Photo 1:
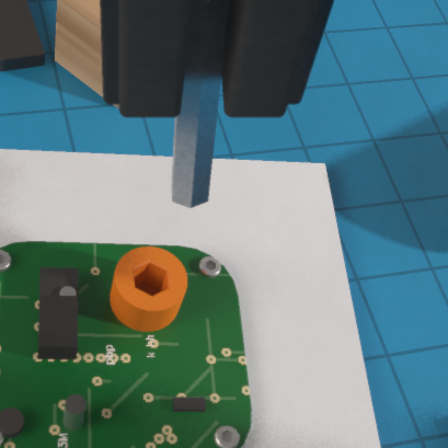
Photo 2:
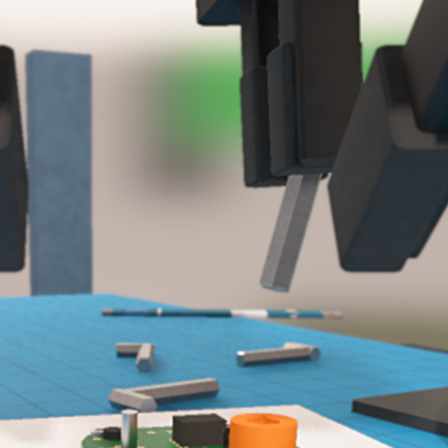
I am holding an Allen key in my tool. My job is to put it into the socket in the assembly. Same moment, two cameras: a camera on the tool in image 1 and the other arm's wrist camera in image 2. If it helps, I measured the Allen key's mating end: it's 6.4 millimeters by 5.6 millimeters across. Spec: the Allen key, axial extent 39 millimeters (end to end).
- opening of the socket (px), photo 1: (151, 278)
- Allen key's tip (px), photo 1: (189, 197)
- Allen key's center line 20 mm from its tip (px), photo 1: (198, 80)
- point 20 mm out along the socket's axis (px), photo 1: (169, 217)
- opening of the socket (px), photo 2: (264, 420)
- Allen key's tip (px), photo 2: (273, 289)
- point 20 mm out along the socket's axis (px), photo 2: (269, 322)
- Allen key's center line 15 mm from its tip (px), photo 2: (295, 212)
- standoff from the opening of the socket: 26.6 mm
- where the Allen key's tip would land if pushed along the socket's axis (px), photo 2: (265, 422)
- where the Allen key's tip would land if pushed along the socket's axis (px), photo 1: (162, 281)
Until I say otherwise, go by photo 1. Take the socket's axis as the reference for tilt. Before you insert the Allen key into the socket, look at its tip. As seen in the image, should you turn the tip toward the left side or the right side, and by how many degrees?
The left side, 10.2 degrees
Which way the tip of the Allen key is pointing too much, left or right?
It points too much to the right.
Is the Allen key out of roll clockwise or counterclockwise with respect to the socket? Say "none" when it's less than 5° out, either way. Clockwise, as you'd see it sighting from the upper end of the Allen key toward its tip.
none
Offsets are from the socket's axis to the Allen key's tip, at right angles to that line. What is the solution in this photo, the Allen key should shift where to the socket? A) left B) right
A
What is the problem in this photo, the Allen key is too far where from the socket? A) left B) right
B
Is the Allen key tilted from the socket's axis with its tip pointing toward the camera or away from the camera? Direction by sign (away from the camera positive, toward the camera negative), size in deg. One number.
-13.8
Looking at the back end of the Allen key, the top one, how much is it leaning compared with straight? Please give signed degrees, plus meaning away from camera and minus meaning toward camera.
+13.8°
